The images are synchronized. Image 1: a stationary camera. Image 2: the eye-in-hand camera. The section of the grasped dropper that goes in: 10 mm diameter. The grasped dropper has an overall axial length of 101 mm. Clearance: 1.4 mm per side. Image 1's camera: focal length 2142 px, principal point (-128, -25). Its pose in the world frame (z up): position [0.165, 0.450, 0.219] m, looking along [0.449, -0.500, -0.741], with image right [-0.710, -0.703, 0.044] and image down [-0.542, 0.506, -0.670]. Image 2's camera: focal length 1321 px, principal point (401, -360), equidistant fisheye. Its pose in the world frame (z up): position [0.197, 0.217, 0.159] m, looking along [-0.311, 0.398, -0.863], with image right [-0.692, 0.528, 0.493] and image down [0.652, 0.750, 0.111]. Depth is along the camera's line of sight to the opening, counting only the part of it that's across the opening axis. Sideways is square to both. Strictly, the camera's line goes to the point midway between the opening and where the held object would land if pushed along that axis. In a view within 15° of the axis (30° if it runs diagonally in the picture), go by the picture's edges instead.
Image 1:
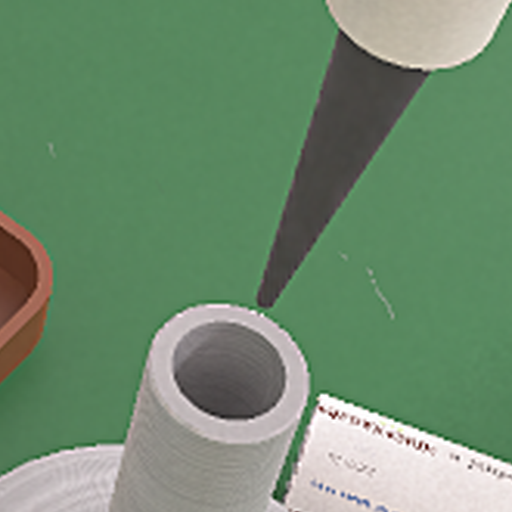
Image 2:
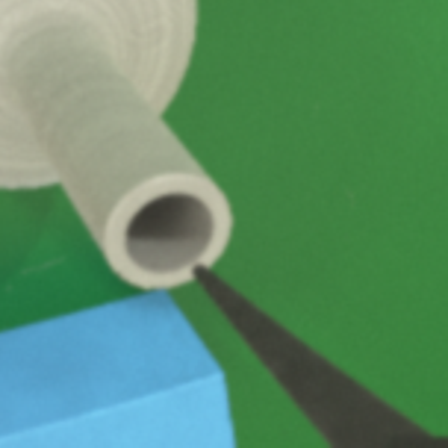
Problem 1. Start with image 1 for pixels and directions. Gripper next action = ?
Tilt the grasped dropper's back end 4.1° left and 3.0° away from the camera, pivoting on its tip. Shift the grasped dropper 1.4 mm left and 1.6 mm toward the camera. Then guide it straight in.
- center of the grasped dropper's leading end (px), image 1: (264, 300)
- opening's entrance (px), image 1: (229, 370)
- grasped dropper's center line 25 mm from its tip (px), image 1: (324, 176)
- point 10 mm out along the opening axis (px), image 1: (244, 321)
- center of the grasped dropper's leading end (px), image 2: (198, 270)
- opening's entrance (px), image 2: (169, 233)
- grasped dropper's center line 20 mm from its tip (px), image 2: (277, 348)
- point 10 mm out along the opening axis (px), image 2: (197, 271)
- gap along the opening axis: 12.5 mm
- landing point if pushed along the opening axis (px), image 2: (163, 222)
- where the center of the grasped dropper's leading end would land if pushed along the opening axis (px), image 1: (244, 362)
